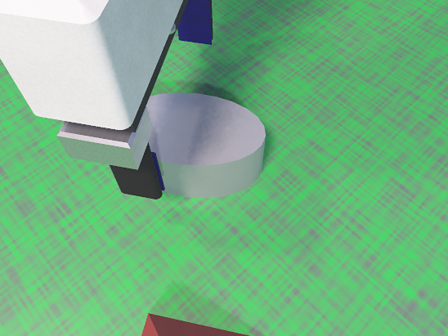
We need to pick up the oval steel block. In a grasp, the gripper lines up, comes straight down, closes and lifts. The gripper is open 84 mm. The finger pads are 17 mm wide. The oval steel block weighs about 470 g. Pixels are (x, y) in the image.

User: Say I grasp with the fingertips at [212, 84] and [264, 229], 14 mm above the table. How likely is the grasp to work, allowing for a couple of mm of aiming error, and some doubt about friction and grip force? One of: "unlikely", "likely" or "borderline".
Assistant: borderline
